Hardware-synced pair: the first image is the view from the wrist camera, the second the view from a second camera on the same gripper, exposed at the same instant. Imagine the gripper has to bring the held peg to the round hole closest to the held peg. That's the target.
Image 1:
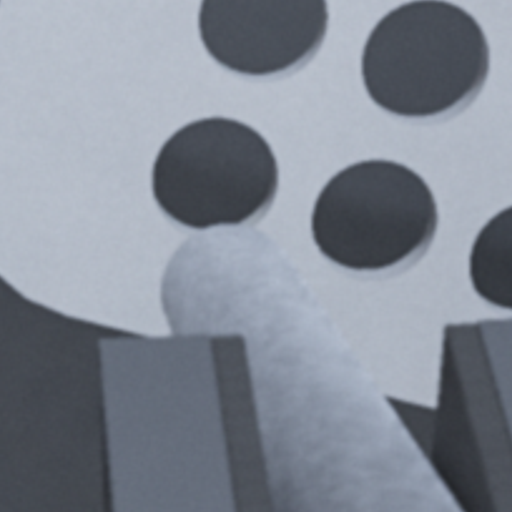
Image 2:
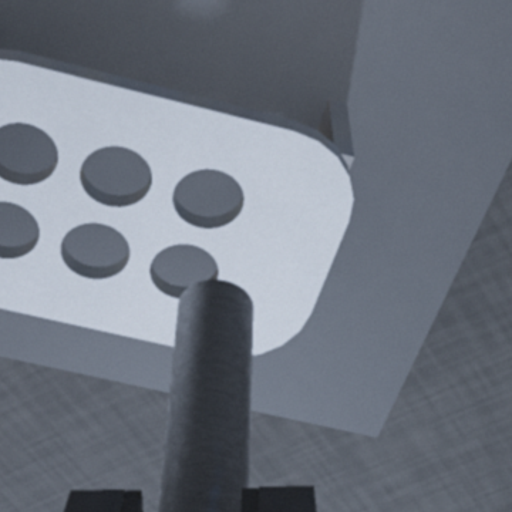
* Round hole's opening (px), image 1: (215, 179)
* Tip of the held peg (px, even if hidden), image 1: (226, 287)
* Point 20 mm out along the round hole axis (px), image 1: (239, 247)
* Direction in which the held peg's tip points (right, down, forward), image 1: [-0.06, -0.22, 0.97]
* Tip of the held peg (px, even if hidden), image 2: (216, 301)
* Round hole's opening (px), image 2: (208, 199)
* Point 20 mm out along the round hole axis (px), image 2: (205, 282)
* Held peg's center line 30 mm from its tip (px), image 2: (205, 480)
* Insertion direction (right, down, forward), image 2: [0.01, -0.58, 0.82]
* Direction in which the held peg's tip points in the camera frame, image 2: [0.03, -0.63, 0.78]
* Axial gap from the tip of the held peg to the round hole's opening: 25.9 mm
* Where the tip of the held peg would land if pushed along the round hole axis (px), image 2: (218, 192)
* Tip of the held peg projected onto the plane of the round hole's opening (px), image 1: (196, 194)
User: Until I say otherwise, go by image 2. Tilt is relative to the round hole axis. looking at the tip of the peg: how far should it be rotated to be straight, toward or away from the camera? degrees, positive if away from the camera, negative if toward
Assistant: +4°
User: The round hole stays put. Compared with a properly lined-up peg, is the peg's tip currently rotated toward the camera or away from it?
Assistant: The tip is rotated 4° toward the camera.
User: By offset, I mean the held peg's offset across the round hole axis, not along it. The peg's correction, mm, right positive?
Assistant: -1.5 mm
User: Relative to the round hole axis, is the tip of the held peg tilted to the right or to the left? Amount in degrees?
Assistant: Right, 1 degree
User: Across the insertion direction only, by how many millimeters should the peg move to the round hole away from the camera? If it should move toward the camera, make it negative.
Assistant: +1.3 mm
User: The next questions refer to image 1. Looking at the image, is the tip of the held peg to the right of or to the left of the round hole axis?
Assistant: Left
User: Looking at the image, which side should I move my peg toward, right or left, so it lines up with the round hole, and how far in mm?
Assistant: Right, 1.9 mm
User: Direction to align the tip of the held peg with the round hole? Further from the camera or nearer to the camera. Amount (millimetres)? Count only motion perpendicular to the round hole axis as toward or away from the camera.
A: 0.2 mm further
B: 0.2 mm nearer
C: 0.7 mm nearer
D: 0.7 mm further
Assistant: C
